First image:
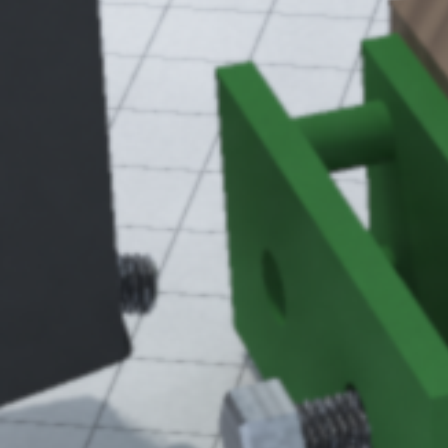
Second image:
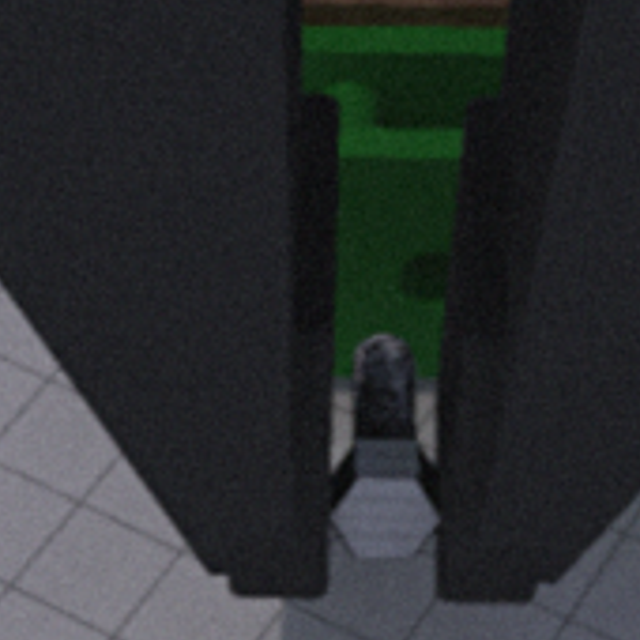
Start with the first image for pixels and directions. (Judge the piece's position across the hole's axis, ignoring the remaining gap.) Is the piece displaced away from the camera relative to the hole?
Yes
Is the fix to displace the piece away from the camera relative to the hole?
No
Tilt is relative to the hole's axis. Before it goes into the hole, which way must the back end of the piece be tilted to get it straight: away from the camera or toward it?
The back end must be tilted 9° away from the camera.
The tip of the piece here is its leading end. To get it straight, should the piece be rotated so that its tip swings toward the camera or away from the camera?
Toward the camera
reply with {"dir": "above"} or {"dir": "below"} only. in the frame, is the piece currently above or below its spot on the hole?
{"dir": "above"}
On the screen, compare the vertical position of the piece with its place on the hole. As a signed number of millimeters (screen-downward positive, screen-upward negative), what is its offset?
-2.2 mm
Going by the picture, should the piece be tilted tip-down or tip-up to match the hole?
tip-up
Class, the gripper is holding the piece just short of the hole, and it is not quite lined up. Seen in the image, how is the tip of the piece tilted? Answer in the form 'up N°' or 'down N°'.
down 13°
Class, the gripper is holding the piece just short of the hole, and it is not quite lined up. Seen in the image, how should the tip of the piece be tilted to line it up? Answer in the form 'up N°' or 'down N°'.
up 13°
